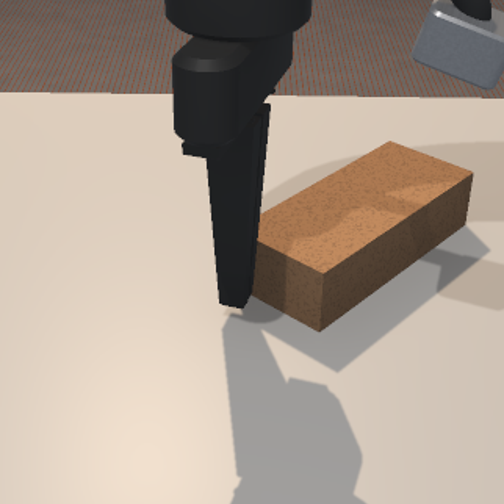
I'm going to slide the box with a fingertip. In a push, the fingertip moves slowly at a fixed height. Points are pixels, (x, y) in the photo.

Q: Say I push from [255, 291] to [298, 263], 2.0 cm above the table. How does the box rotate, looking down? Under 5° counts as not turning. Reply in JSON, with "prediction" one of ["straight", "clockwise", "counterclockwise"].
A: {"prediction": "straight"}
